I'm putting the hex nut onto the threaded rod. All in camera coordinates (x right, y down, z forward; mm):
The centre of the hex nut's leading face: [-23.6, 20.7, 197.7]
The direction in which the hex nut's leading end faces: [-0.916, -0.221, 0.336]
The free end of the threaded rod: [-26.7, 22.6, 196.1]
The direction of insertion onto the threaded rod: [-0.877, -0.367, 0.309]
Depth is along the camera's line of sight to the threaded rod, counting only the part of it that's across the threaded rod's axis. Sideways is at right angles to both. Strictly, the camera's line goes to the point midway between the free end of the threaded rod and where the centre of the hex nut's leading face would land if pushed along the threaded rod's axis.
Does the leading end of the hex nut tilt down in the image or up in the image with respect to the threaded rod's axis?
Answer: down
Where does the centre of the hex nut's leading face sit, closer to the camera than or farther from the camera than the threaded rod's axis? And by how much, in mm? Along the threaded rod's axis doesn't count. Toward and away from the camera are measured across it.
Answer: farther, 1.7 mm
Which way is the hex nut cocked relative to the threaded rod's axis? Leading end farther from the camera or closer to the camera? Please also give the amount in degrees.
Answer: farther, 3 deg
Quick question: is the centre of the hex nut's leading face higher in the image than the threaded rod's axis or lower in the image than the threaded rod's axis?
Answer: higher
